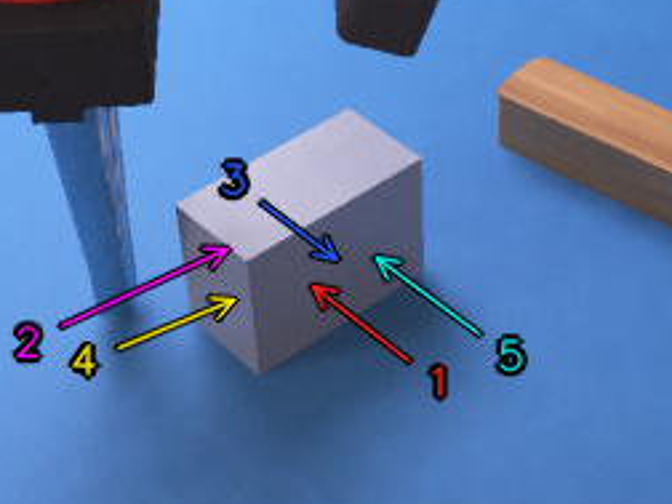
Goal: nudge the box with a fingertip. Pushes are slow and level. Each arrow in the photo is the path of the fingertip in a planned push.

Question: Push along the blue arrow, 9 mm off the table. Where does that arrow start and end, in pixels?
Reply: From (262, 203) to (336, 259)

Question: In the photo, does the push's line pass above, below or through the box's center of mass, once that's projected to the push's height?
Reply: Above it

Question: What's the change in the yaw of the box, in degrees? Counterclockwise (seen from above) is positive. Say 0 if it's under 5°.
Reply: -37
